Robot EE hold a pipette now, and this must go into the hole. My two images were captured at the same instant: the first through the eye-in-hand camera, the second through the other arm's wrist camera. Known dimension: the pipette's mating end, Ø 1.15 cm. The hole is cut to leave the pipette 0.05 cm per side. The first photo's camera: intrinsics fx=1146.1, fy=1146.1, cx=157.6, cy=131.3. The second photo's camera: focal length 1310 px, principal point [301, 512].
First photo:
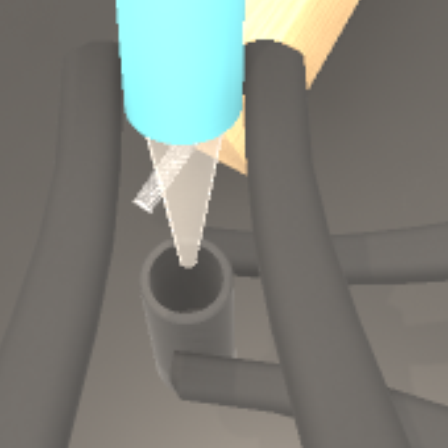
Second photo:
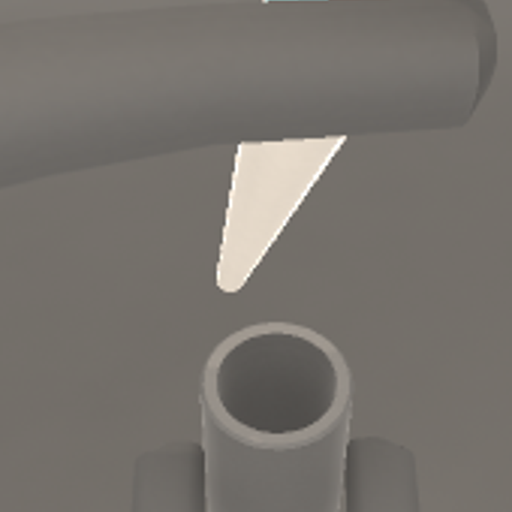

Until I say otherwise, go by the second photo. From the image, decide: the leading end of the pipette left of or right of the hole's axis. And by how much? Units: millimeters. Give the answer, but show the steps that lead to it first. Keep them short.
Tip at [228, 282], hole at [276, 382]
Gap along the axis ≈ 18.7 mm
Pushed straight in, it lands at [231, 398]
Its miss has a component of 45.0 px left
Scale that way ≈ 9.74 px/mm
Offset = 45.0 / 9.74 = 4.6 mm
Answer: 4.6 mm left

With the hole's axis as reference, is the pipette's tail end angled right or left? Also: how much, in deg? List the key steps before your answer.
Tip at [228, 282]
10 mm back along its center line: [259, 206]
If it were straight, that would be at [226, 205]
The difference has a component of 33.0 px right
At about 12.01 px/mm, that's 33.0 / 12.01 = 2.7 mm
Its tail end leans asin(2.7 / 10) = 16° that way, so its tip points left
Answer: 16° right

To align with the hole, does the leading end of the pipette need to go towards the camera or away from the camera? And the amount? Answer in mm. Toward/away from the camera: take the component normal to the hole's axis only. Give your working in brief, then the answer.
The second photo: tip at [228, 282], hole at [276, 382]
The first photo: tip at [188, 262], hole at [186, 278]
Let g be the gap along the axis, d the offset away from the second photo's camera, and s the offset to the right in the second photo
s ≈ -4.6 mm
In the second photo it looks 8.8 mm out along the axis: 0.57 g + 0.82 d + 0.02 s = 8.8
In the first photo it looks 0.6 mm across the axis (right is positive): -0.96 d + 0.29 s = 0.6
Solving: g = 18.5 mm, d = -2.0 mm
Answer: 2.0 mm away
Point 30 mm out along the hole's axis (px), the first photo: [176, 200]
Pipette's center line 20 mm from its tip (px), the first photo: [185, 171]
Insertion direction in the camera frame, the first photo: [0.07, 0.48, 0.87]
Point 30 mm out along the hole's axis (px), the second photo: [282, 176]
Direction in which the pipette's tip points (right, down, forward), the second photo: [-0.30, 0.49, 0.82]
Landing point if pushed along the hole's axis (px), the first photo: [193, 305]

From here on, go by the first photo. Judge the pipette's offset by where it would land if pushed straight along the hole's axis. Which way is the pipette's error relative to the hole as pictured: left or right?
Right
